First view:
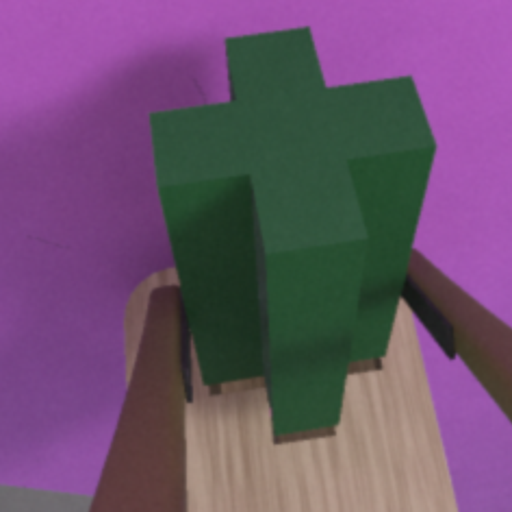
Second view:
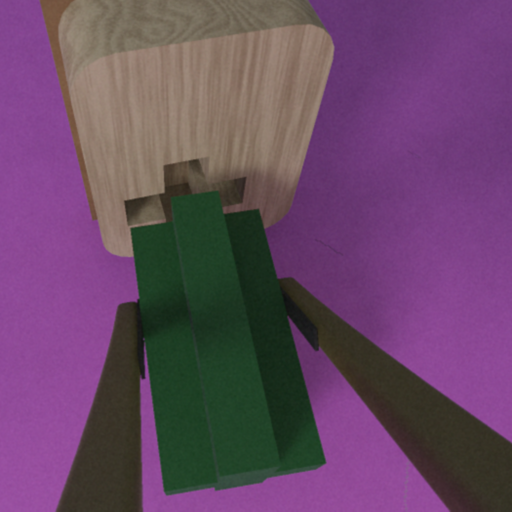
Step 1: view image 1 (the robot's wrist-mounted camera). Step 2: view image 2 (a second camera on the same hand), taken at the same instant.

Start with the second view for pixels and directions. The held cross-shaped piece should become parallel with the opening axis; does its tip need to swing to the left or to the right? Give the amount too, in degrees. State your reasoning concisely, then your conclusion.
Tip at [195, 229]
50 mm back along its center line: [230, 413]
If it were straight, that would be at [250, 405]
The difference has a component of 21.6 px to the left
At about 4.35 px/mm, that's 21.6 / 4.35 = 5.0 mm
Its tail end leans asin(5.0 / 50) = 6° that way, so its tip points to the right
Answer: 6° left
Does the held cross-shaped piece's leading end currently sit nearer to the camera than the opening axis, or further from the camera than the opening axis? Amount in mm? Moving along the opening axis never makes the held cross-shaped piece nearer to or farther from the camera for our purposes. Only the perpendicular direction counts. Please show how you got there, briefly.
The second view: tip at [195, 229], opening at [186, 201]
The first view: tip at [289, 342], opening at [291, 353]
Let g be the gap along the axis, d the offset away from the second view's camera, and s the offset to the right in the second view
s ≈ 0.1 mm
In the second view it looks 7.9 mm out along the axis: 0.81 g + 0.59 d = 7.9
In the first view it looks 2.2 mm out along the axis: 0.33 g + 0.94 d - 0.11 s = 2.2
Solving: g = 10.8 mm, d = -1.4 mm
Answer: 1.4 mm nearer
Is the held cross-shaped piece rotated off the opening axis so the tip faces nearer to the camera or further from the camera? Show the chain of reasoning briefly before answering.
Tip at [195, 229]
50 mm back along its center line: [230, 413]
If it were straight, that would be at [250, 405]
The difference has a component of 2.7 px further from the camera
At about 1.09 px/mm, that's 2.7 / 1.09 = 2.5 mm
Its tail end leans asin(2.5 / 50) = 3° that way, so its tip points nearer to the camera
Answer: nearer
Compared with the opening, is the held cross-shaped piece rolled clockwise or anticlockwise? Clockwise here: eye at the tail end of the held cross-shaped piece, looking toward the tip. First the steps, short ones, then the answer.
Across its tip, its midline runs from [132, 238] to [256, 220]
Matched to the opening, that would run from [132, 237] to [256, 221]
So it's rolled about 2° anticlockwise
Answer: anticlockwise
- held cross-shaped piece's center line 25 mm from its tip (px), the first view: [289, 279]
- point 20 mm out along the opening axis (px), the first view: [283, 317]
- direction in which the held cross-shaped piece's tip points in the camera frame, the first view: [0.04, 0.56, 0.83]
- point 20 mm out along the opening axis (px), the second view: [204, 259]
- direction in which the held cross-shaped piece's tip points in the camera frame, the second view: [-0.16, -0.87, 0.47]
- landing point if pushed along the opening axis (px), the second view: [185, 198]
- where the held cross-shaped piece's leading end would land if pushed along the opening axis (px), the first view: [293, 360]
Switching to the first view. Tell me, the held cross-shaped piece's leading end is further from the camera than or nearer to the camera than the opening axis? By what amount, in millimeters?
1.5 mm nearer
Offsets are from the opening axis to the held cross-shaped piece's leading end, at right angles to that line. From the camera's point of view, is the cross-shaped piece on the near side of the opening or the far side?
The near side.
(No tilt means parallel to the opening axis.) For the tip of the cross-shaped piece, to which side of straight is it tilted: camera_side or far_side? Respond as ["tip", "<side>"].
["tip", "camera_side"]
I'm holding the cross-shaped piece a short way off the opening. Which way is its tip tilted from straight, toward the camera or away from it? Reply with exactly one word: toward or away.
toward
